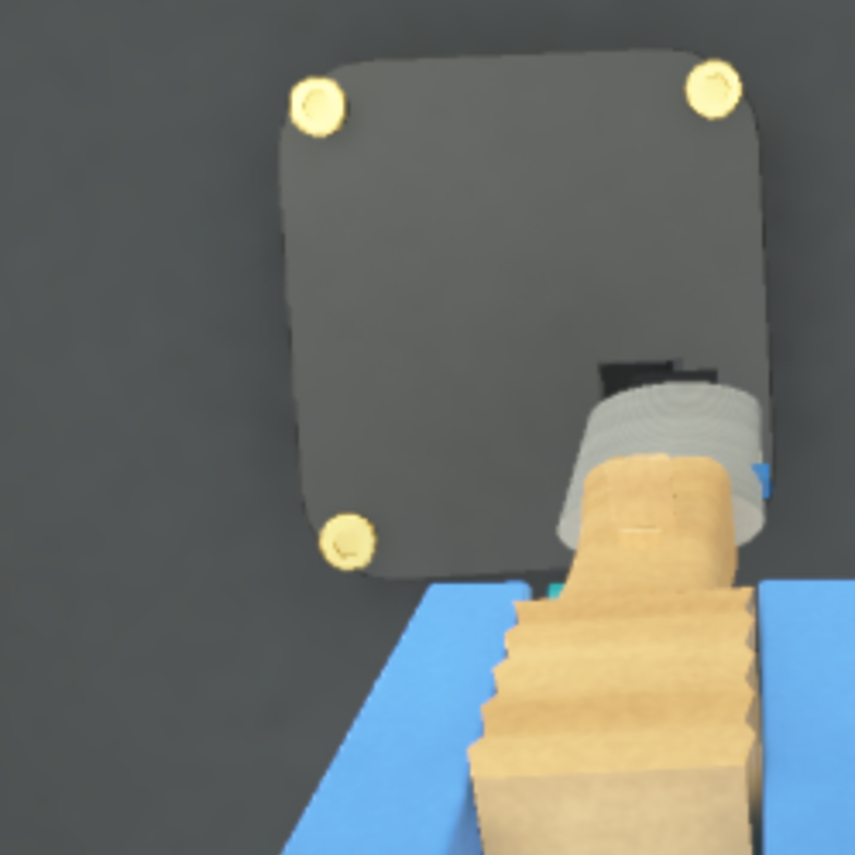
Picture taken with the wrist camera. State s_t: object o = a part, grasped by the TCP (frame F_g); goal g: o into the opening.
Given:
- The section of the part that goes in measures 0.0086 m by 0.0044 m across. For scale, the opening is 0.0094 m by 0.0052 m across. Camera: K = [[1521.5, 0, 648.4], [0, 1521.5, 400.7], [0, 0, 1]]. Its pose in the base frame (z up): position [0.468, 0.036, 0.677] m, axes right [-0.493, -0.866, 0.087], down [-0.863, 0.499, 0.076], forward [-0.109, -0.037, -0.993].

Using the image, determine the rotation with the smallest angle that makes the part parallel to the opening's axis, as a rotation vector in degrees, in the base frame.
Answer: [14, 8, 0]
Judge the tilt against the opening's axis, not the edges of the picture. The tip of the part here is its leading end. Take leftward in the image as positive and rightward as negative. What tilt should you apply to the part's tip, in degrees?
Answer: 8°
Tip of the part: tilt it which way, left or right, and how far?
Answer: 8° to the left
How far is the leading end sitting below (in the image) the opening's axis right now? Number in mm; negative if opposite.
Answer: -0.9
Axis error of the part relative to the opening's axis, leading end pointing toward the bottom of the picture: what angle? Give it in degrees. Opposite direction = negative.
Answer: -14
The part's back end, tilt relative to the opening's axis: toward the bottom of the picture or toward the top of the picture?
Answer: Down
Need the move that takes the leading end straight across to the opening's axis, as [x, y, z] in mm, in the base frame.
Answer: [0.1, 2.0, 0.0]
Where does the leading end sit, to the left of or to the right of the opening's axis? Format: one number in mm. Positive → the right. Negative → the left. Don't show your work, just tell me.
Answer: 1.8
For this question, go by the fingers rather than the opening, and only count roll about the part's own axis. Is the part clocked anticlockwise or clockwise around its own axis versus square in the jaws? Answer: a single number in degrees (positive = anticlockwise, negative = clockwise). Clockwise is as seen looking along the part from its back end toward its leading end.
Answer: 3
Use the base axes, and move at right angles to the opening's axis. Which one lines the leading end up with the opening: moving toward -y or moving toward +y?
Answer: +y
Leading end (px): (677, 390)
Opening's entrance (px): (641, 384)
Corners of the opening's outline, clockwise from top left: (601, 365), (679, 360), (681, 404), (603, 408)
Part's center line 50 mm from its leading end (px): (650, 606)
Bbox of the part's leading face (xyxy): [636, 368, 718, 412]
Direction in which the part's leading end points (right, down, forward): [0.06, -0.32, 0.95]
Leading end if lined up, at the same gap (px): (660, 399)
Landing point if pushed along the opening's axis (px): (656, 376)
